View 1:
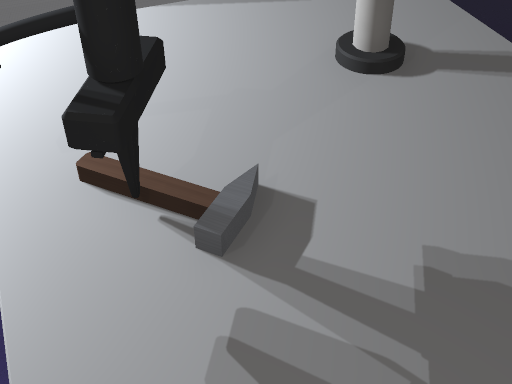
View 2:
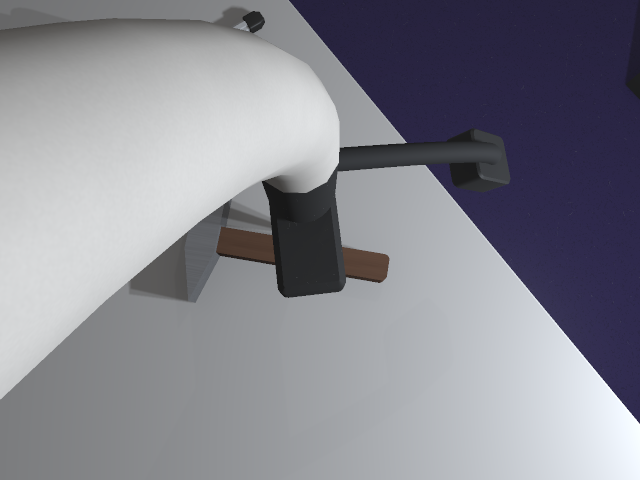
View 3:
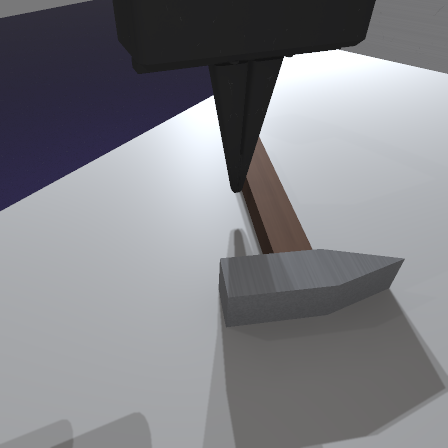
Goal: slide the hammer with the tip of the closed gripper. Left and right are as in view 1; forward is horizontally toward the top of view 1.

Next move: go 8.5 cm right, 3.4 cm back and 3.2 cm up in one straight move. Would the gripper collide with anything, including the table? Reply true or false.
false
